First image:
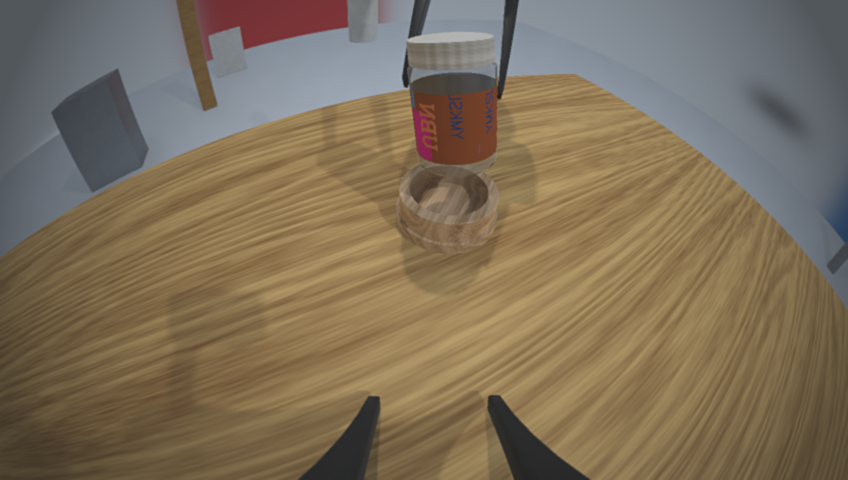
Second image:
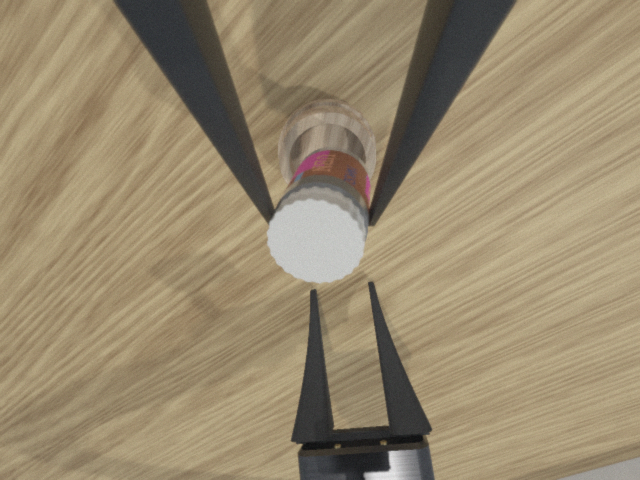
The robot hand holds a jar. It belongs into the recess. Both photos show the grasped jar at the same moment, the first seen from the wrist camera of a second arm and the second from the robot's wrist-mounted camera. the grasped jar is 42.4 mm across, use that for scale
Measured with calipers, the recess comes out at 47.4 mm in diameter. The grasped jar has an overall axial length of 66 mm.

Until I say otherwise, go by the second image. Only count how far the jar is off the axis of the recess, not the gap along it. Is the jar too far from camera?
Yes
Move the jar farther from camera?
No
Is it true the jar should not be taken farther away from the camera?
Yes
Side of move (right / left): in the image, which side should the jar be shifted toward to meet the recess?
Left
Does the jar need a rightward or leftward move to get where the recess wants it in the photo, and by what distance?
Leftward, 2 mm
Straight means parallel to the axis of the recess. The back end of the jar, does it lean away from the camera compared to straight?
No
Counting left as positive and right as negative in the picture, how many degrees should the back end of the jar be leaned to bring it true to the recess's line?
-8.3°
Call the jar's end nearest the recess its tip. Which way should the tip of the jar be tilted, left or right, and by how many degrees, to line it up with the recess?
Left, 8.3 degrees
